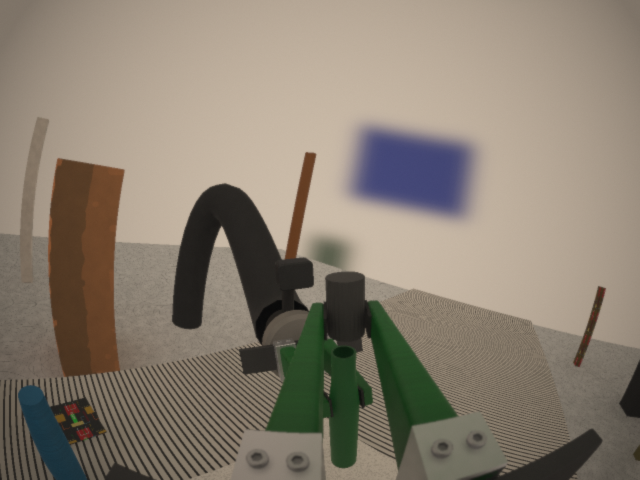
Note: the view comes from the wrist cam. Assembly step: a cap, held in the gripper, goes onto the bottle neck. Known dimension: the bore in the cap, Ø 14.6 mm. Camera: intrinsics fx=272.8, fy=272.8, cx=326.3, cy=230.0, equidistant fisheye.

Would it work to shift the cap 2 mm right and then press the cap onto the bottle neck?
Not yet. That move goes the wrong way. Swing the cap's back end 2° to the near side, pivoting on its leading end. Shift the cap 2 mm left. Then push it straight on.
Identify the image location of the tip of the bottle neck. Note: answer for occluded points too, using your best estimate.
(343, 352)
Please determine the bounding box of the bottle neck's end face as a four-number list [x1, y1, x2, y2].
[330, 345, 356, 359]
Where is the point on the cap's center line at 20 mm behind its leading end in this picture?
(345, 296)
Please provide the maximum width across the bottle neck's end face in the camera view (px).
26 px
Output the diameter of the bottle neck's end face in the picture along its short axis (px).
14 px
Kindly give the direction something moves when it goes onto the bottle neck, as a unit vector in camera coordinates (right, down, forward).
[0.03, 0.99, 0.15]
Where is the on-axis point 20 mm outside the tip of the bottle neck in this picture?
(343, 319)
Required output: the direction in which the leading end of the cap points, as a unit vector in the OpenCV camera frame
[0.04, 0.99, 0.11]
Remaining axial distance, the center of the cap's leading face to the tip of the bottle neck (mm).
12 mm
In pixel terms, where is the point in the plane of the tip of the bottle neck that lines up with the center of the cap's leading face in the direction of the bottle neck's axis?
(346, 351)
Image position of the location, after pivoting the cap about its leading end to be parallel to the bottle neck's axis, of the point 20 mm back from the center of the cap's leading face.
(346, 297)
